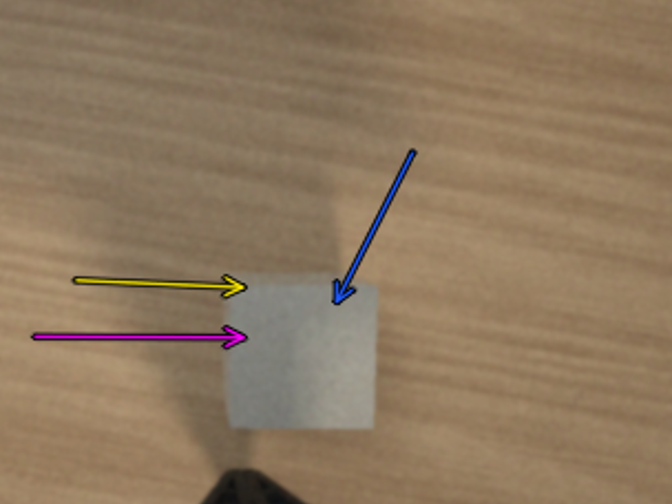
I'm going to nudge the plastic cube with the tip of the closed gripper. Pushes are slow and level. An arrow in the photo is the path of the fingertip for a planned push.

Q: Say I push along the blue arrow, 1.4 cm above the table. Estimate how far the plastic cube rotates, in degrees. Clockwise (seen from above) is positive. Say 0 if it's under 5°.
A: 10
